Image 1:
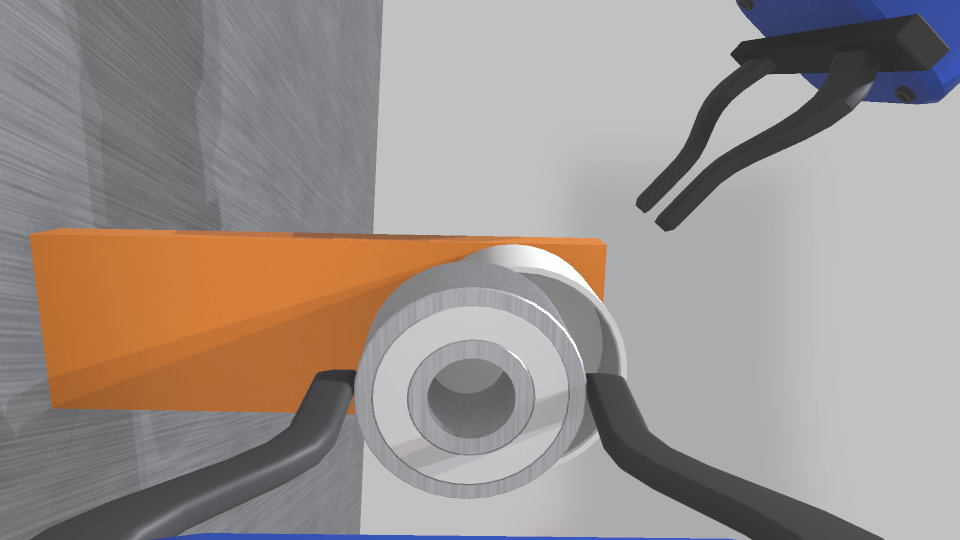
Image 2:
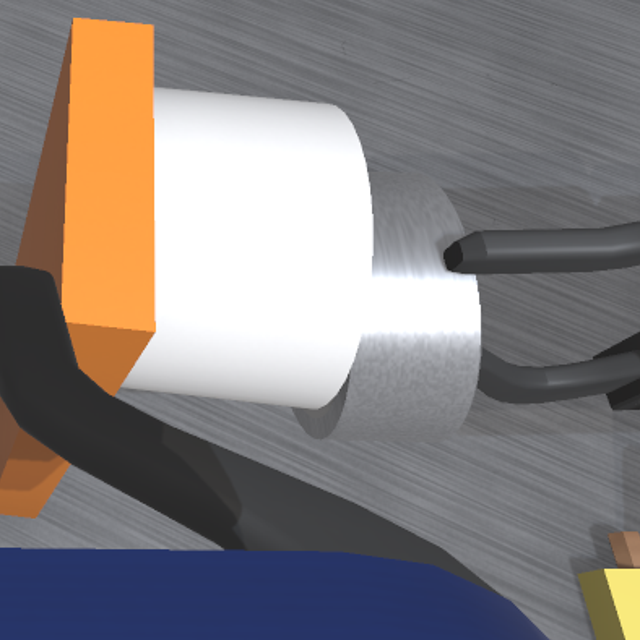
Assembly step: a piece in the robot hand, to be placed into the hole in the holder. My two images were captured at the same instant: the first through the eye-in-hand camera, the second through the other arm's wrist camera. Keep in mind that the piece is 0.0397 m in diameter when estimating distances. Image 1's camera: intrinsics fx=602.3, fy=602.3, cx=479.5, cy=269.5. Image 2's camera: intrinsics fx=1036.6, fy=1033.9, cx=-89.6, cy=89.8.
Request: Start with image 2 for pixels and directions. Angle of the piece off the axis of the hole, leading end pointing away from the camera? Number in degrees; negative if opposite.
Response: 1
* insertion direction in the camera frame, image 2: [-0.99, -0.10, 0.06]
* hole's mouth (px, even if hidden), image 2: x=312, y=253
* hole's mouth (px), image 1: x=517, y=373
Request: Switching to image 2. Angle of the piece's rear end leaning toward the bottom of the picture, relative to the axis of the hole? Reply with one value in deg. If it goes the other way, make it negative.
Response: -5
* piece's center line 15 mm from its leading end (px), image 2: x=408, y=303
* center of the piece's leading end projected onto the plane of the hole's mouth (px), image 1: x=468, y=355
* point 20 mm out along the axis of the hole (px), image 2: x=453, y=267
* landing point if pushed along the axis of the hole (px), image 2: x=292, y=300
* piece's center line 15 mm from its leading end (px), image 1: x=471, y=394
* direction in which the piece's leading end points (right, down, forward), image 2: [-1.00, 0.00, 0.07]
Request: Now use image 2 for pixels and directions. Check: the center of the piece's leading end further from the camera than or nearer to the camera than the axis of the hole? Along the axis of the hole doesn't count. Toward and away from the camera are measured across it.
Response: further
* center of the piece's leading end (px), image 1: x=467, y=358
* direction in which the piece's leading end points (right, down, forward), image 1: [-0.06, -0.27, 0.96]
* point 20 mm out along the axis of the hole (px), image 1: x=525, y=417
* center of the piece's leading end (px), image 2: x=306, y=302
